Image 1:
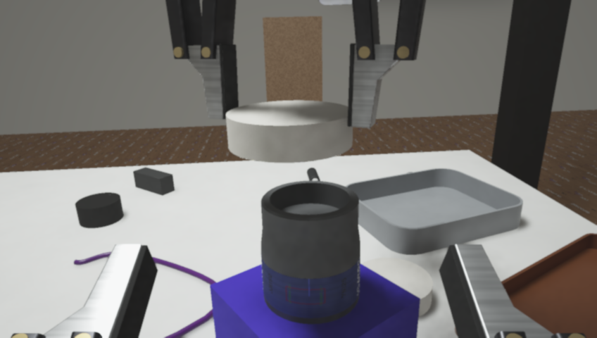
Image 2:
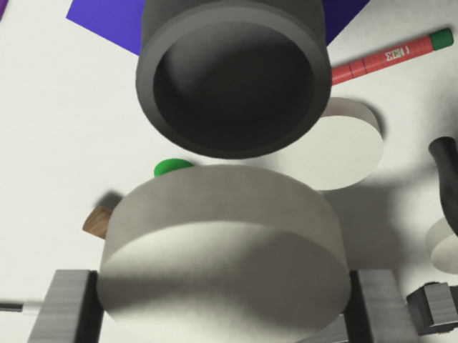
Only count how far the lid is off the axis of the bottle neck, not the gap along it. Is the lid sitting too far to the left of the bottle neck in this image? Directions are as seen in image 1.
Yes
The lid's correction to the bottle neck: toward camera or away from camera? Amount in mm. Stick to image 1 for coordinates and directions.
Away from camera, 18.3 mm.
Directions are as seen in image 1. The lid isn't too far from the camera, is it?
No, it isn't.
